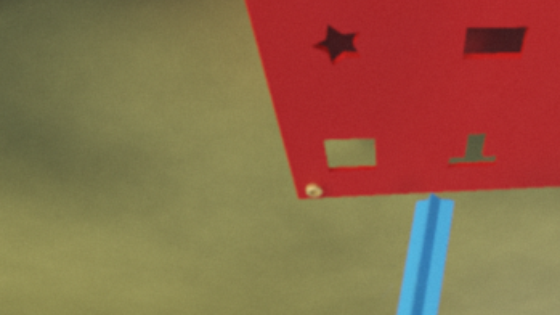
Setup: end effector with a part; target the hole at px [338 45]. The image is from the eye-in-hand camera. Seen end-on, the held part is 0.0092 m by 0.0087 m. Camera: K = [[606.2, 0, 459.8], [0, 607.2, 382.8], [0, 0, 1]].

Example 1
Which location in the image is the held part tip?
(437, 203)

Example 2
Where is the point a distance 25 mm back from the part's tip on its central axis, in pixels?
(422, 296)

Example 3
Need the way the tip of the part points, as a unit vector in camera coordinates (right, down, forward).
[0.13, -0.94, 0.31]

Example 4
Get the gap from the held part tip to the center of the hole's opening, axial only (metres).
0.029 m

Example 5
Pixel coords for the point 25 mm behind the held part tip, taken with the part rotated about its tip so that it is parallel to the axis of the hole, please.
(449, 298)

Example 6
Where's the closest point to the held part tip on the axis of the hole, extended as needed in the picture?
(348, 159)

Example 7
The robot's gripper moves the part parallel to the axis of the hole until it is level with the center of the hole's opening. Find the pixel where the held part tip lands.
(424, 101)

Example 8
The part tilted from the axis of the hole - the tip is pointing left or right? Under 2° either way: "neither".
Right

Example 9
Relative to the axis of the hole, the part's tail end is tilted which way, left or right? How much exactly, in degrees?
Left, 14°

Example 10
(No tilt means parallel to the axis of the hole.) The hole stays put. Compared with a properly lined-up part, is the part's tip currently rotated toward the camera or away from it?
The tip is rotated 2° away from the camera.

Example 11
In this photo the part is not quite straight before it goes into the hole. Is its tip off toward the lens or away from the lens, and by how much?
Away from the lens, 2°

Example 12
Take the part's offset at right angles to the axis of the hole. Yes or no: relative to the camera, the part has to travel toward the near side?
Yes

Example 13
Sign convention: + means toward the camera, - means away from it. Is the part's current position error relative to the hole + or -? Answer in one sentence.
The error is -.
